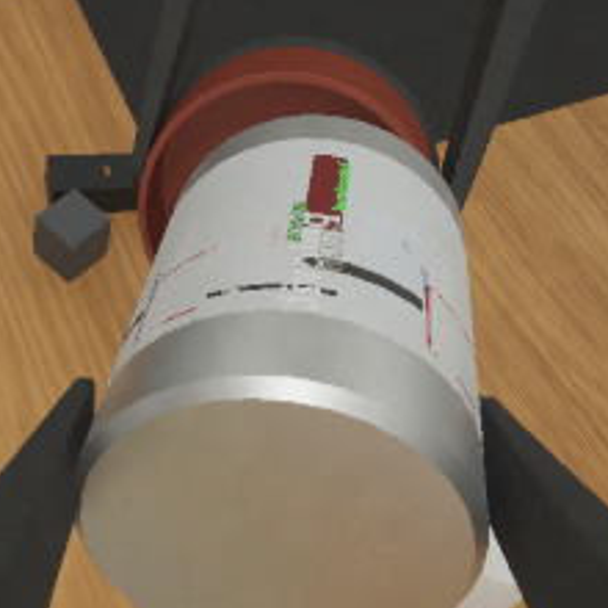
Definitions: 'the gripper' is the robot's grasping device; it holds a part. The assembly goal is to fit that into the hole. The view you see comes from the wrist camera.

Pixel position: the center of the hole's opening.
(283, 225)
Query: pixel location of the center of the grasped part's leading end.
(314, 249)
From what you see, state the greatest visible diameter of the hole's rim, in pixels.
283 px
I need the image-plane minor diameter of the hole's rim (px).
261 px
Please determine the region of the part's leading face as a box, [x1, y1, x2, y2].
[182, 121, 453, 356]
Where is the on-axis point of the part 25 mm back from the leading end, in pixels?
(304, 320)
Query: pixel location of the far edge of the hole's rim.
(263, 342)
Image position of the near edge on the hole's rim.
(307, 83)
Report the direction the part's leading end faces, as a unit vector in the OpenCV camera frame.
[0.15, -0.66, 0.74]
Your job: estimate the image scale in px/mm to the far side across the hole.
4.2
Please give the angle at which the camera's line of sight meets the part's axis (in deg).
32 degrees
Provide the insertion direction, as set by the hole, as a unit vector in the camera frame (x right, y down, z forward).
[0.15, -0.59, 0.80]
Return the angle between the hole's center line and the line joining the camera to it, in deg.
25 degrees
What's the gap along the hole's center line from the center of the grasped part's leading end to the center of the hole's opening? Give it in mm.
13.9 mm
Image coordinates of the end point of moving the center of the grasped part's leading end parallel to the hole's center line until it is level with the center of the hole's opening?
(319, 221)
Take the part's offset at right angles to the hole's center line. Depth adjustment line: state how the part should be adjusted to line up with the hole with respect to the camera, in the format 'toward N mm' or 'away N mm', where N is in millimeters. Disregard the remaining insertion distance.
away 2.4 mm
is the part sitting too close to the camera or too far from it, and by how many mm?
too close to the camera, 2.4 mm
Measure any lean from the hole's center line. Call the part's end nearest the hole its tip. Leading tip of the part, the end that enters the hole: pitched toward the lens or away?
Toward the lens
